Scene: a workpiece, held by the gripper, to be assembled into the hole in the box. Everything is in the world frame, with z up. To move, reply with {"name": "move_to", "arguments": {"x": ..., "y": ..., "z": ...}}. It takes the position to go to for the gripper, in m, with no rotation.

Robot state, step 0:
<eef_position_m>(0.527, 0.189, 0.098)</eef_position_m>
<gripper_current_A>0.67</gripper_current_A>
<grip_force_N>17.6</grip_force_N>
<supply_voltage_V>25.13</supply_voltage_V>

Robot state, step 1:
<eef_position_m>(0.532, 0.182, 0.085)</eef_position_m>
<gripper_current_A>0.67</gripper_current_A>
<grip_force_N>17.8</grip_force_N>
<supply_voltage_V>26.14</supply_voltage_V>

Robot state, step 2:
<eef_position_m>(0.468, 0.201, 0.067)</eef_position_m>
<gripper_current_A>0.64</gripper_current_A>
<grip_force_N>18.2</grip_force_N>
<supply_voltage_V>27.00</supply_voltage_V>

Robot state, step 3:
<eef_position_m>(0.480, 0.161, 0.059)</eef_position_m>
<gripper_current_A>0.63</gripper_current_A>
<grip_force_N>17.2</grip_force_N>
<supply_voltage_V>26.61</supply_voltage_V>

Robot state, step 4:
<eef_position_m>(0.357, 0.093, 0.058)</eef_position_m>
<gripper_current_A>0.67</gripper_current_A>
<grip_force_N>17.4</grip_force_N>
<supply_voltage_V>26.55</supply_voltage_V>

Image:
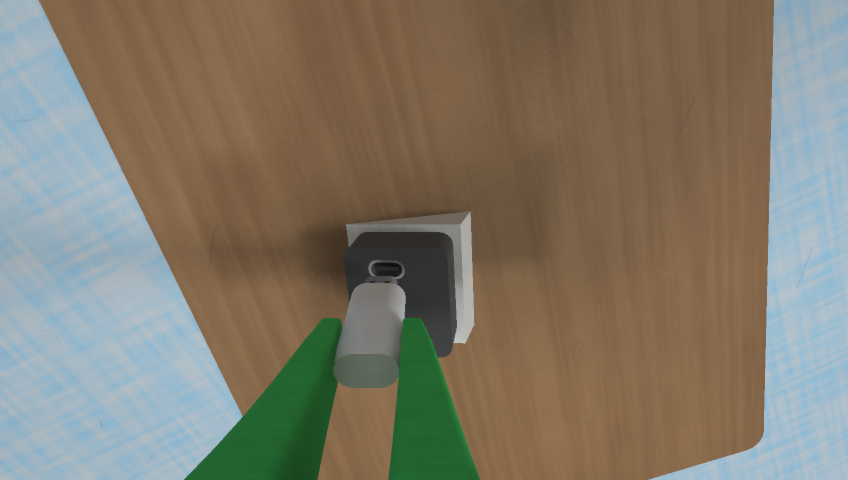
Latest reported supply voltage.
26.55 V
